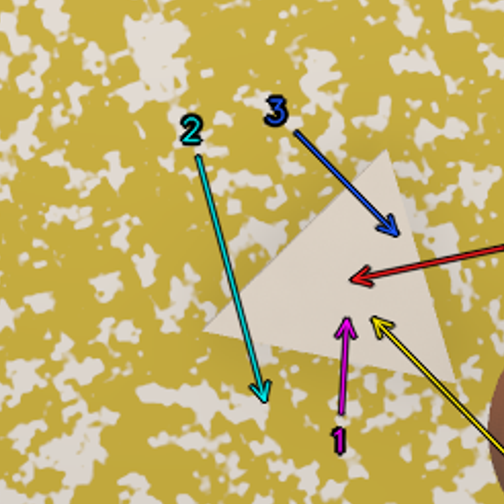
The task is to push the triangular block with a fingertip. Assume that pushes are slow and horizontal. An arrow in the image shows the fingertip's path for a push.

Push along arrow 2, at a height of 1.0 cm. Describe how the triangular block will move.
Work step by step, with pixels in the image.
The push goes from (198, 157) to (264, 400).
In the image, it goes mostly down.
The center of mass is at (347, 285).
The push's line passes left of the center of mass.
Pushing down, left of the center of mass, turns it counterclockwise.
Answer: It slides, and turns counterclockwise by about 35° (seen from above).
